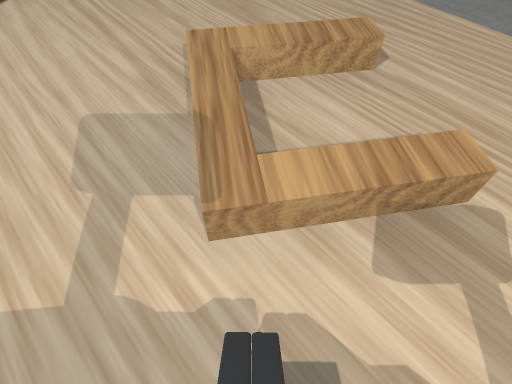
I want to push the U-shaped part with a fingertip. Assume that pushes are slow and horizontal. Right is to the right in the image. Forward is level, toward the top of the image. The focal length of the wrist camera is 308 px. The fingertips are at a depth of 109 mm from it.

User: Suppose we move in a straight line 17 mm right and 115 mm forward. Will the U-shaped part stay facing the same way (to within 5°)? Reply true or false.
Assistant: true

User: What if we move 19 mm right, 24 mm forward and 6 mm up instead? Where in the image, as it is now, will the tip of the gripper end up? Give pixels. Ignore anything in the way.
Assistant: [300, 280]

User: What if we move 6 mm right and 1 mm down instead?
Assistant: [268, 352]
